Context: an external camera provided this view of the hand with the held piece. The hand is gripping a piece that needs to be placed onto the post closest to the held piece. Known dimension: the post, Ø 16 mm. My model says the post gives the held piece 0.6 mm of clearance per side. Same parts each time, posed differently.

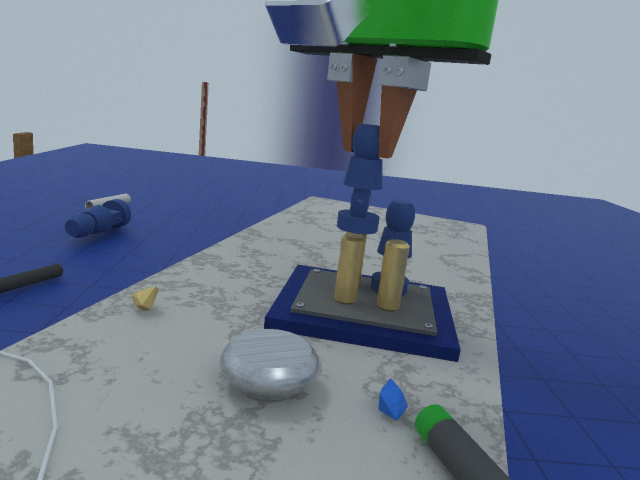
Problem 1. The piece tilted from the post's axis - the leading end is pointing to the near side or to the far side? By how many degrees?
0°
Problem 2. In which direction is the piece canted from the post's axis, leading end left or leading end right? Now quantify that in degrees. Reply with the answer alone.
0°
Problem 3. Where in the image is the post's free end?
(353, 235)

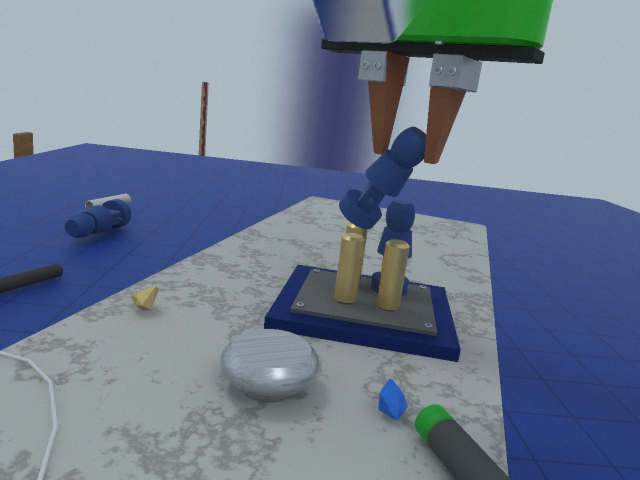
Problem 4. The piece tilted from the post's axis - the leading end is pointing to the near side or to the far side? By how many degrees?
Far side, 18°
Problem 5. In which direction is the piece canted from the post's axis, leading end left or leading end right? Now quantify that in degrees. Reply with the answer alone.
Left, 28°
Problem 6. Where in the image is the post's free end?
(353, 235)
